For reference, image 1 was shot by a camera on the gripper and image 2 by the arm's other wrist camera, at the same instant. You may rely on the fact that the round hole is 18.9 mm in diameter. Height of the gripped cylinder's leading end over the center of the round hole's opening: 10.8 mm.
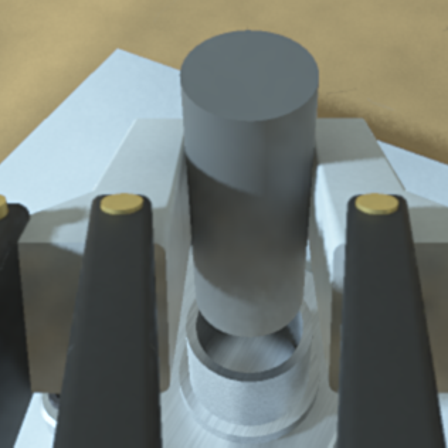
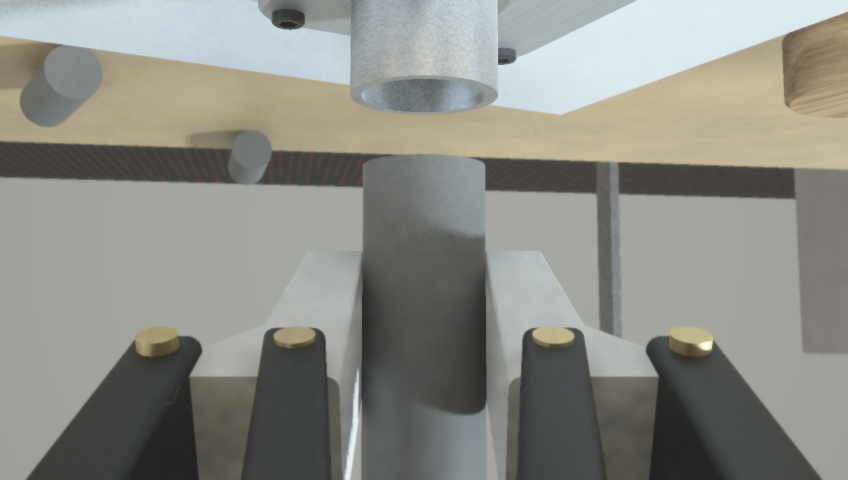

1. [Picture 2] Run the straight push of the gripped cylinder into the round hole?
Yes. It's lined up and straight, so slide it straight in.
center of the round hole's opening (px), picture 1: (249, 324)
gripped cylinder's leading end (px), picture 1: (249, 289)
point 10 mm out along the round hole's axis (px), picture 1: (249, 290)
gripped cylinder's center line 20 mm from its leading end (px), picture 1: (249, 211)
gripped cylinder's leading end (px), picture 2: (424, 166)
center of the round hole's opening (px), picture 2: (424, 96)
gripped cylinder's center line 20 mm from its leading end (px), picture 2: (424, 299)
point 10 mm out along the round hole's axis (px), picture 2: (424, 161)
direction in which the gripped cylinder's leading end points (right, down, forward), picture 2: [0.00, -0.99, 0.11]
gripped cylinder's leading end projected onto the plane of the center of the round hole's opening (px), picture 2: (424, 96)
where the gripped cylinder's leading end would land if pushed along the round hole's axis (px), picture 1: (249, 326)
